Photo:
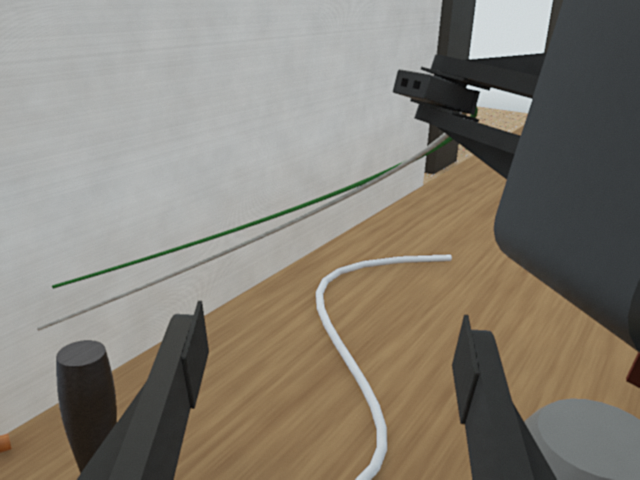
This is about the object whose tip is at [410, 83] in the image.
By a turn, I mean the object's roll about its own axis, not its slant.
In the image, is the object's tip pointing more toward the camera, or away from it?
toward

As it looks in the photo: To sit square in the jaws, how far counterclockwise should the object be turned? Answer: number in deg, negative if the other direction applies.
-5
